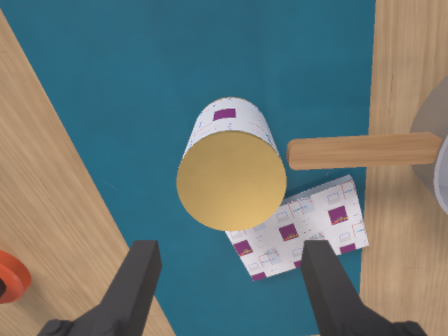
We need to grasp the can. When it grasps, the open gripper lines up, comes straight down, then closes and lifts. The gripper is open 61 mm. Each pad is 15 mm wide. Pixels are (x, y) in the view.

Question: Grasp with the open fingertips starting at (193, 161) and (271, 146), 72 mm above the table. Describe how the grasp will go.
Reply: A finger hits the can on the way in.
